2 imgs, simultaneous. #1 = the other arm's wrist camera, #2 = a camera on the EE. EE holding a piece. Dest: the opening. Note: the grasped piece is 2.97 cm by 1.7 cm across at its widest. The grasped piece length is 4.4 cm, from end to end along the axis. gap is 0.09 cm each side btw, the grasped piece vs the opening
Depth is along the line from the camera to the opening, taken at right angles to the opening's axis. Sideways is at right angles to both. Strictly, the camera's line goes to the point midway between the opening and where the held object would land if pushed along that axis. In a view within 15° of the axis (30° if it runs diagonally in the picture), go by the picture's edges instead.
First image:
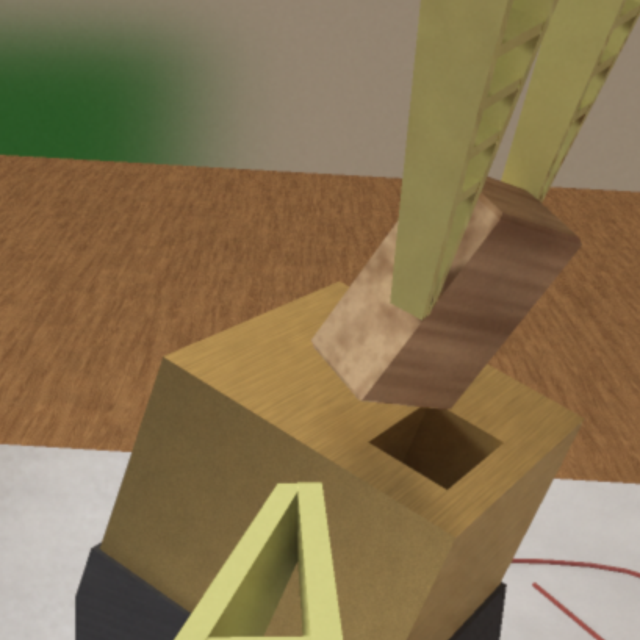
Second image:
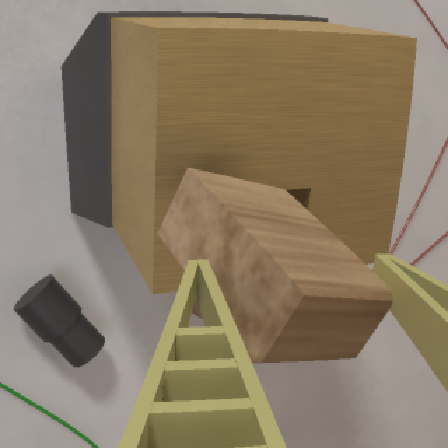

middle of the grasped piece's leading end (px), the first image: (379,379)
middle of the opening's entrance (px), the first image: (438,442)
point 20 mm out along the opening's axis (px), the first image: (475,361)
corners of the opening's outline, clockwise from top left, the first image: (367,442), (430,399), (504,442), (447,490)
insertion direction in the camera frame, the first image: [-0.31, 0.84, 0.44]
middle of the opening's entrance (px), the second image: (257,224)
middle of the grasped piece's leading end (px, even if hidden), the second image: (222,208)
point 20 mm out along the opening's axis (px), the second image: (292,255)
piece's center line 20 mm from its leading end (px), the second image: (267,257)
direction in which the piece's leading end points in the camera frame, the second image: [-0.34, -0.52, 0.79]
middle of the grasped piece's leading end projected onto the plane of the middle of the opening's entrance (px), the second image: (200,188)
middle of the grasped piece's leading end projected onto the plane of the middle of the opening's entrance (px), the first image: (354,439)

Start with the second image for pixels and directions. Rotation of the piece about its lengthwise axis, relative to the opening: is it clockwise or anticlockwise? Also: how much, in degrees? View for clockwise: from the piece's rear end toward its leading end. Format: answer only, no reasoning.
19 deg clockwise

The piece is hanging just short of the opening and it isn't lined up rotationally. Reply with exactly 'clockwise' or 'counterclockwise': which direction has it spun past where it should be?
clockwise

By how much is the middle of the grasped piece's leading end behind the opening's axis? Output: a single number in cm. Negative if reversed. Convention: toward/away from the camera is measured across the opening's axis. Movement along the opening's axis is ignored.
-2.07

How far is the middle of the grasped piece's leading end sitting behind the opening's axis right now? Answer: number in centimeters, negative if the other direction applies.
-2.07

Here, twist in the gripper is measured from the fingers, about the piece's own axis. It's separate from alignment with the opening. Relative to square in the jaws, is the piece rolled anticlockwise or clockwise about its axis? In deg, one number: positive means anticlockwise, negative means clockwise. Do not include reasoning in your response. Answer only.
-22

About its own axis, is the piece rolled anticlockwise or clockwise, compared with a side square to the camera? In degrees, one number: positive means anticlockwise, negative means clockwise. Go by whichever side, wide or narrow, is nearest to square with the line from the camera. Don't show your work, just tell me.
28

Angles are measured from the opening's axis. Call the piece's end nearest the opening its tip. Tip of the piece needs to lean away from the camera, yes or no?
Yes

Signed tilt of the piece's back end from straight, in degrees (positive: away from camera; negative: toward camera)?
+14°
